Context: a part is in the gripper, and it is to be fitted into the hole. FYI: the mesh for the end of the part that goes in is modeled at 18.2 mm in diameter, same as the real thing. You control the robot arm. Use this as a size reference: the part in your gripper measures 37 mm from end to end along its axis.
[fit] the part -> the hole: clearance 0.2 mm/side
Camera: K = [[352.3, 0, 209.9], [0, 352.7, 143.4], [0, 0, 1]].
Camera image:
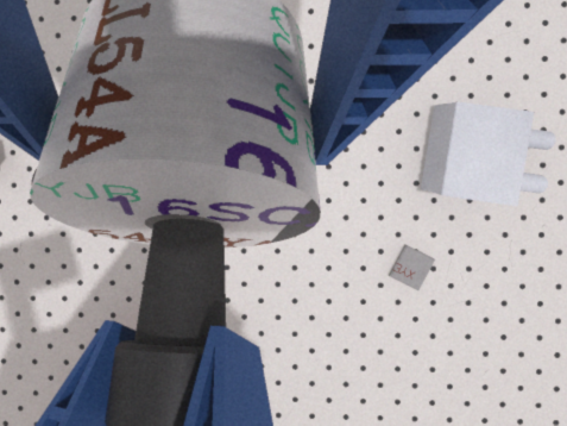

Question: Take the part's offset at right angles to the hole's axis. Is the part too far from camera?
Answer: No
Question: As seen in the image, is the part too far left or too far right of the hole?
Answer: Too far right
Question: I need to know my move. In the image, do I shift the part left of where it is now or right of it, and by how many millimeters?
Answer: Left of it, 1.2 mm
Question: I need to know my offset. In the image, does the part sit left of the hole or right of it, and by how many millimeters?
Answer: Right of it, 1.2 mm
